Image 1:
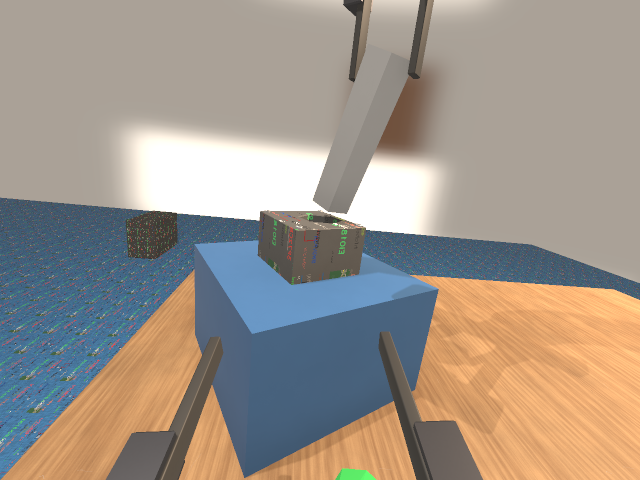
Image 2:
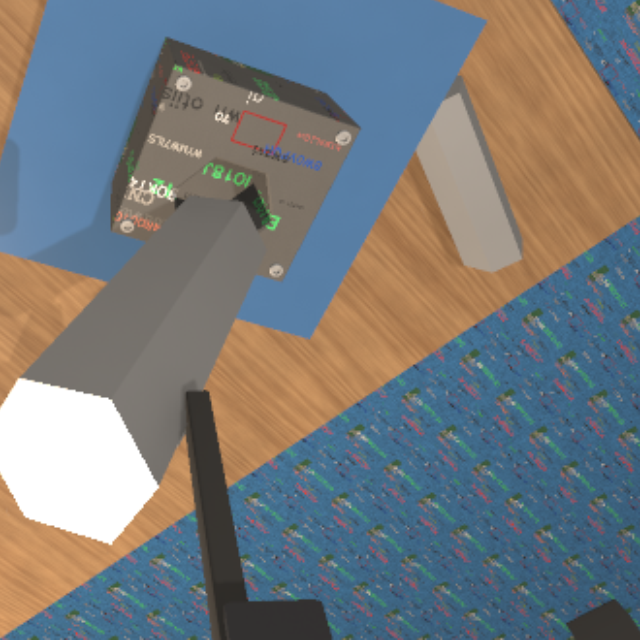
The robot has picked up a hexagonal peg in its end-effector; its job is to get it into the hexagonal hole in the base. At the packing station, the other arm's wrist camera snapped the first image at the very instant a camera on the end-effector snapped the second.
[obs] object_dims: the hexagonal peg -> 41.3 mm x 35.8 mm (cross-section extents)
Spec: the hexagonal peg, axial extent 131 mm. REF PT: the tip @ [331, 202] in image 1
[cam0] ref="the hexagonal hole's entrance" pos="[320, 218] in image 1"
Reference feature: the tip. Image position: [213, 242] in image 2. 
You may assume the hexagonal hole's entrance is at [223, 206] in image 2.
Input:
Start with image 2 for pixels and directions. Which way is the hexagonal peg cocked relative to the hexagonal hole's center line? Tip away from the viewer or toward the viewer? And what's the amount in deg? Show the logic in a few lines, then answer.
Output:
Tip at [213, 242]
50 mm back along its center line: [176, 297]
If it were straight, that would be at [235, 319]
The difference has a component of 29.9 px toward the viewer
At about 2.59 px/mm, that's 29.9 / 2.59 = 11.5 mm
Its back end leans asin(11.5 / 50) = 13° that way, so its tip points away from the viewer
=> 13° away

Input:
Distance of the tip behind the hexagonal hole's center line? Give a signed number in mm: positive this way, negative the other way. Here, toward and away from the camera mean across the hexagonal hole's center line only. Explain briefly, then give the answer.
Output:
Image 2: tip at [213, 242], hexagonal hole at [223, 206]
Image 1: tip at [331, 202], hexagonal hole at [320, 218]
Let g be the gap along the axis, d the offset away from image 2's camera, and s the offset to the right in image 2
s ≈ -7.8 mm
In image 2 it looks 11.8 mm out along the axis: 0.47 g + 0.88 d + 0.03 s = 11.8
In image 1 it looks 16.6 mm out along the axis: 0.98 g + 0.18 d + 0.06 s = 16.6
Solving: g = 16.5 mm, d = 4.8 mm
=> 4.8

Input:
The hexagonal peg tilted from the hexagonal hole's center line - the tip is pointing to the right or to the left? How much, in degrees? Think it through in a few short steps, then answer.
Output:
Tip at [213, 242]
50 mm back along its center line: [176, 297]
If it were straight, that would be at [235, 319]
The difference has a component of 49.4 px to the left
At about 3.11 px/mm, that's 49.4 / 3.11 = 15.9 mm
Its back end leans asin(15.9 / 50) = 19° that way, so its tip points to the right
=> 19° right

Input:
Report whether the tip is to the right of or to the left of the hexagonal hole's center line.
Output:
left

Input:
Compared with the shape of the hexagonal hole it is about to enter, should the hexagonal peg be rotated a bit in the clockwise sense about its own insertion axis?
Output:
Yes

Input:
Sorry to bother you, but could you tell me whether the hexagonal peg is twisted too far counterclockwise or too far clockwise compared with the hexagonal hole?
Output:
Counterclockwise
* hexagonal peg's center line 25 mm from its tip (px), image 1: [340, 180]
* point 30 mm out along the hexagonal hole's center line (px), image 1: [323, 188]
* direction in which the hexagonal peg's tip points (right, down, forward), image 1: [-0.32, 0.77, 0.55]
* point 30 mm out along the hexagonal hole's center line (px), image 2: [236, 243]
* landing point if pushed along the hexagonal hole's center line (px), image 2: [208, 222]
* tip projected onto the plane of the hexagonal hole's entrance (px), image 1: [329, 219]

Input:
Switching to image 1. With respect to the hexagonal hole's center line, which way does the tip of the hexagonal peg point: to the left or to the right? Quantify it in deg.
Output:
13° left

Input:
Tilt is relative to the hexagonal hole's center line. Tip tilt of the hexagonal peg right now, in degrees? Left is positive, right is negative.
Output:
+13°
